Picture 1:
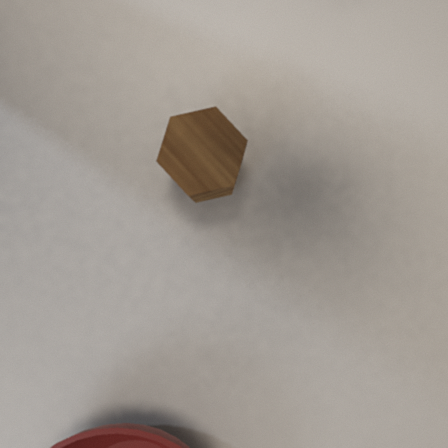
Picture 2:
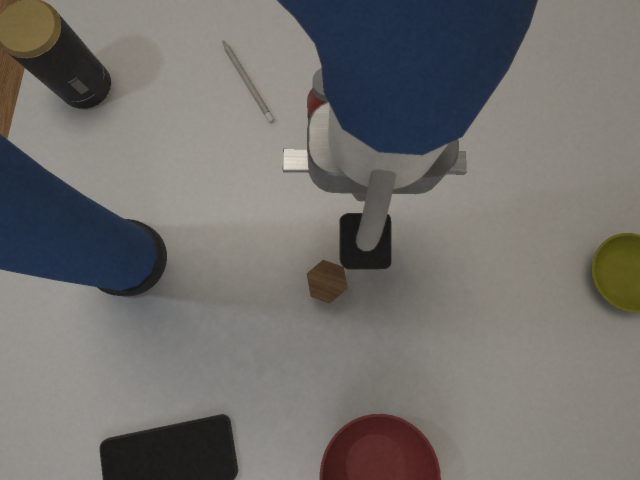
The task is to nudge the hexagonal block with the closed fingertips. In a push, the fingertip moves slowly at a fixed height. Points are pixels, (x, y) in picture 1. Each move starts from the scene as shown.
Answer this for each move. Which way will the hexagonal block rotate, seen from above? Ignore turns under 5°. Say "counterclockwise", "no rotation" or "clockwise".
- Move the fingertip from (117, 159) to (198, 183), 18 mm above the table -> counterclockwise
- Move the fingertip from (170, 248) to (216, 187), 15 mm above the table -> counterclockwise
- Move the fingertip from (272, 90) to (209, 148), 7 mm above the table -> counterclockwise
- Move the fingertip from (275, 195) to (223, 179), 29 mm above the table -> clockwise
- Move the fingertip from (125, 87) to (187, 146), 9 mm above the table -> no rotation
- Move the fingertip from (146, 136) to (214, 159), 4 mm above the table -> clockwise
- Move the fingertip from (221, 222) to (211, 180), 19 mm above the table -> no rotation
